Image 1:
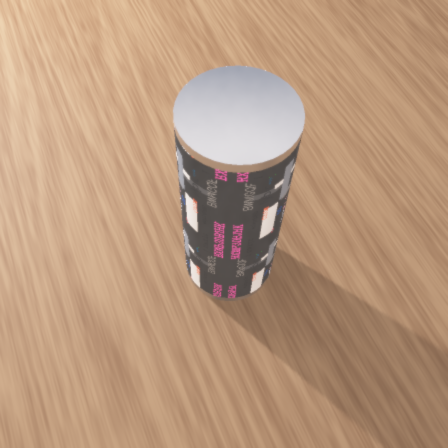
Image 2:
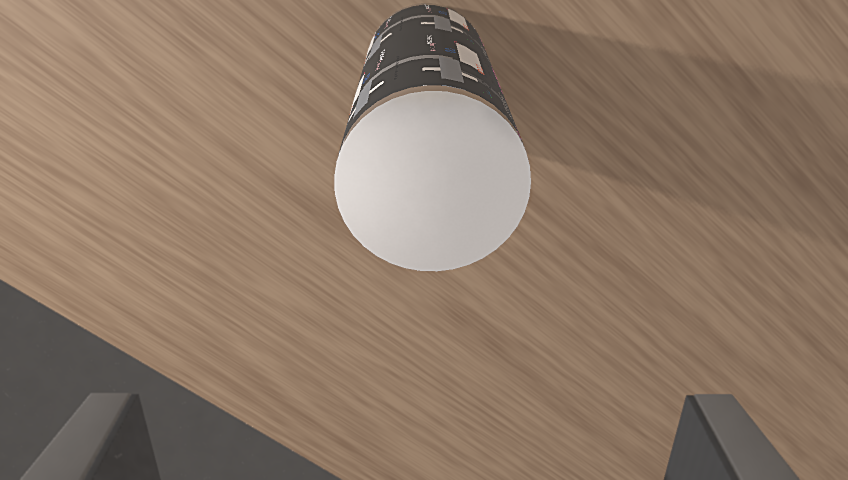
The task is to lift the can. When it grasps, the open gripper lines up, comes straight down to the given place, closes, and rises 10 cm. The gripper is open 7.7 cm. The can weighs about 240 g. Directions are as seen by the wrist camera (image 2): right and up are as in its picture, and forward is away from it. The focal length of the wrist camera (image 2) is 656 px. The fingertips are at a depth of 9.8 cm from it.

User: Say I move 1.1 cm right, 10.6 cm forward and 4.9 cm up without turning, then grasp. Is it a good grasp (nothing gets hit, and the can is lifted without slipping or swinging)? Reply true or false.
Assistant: true
